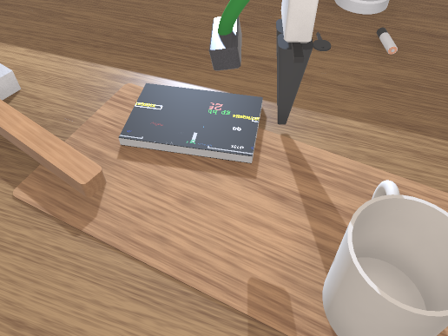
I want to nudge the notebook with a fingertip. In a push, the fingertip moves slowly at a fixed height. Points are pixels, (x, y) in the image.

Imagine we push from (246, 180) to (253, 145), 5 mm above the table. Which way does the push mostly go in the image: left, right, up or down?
up

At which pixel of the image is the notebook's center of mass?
(194, 120)

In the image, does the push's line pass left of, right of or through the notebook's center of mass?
Right of it

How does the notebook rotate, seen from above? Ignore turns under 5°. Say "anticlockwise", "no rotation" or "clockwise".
anticlockwise
